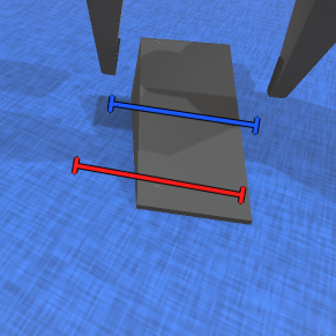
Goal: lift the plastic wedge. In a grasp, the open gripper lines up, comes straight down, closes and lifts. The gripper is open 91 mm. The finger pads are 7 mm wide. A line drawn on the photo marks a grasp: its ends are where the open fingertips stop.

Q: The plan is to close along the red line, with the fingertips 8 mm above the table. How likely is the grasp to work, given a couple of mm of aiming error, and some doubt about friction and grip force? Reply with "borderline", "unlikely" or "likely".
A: unlikely
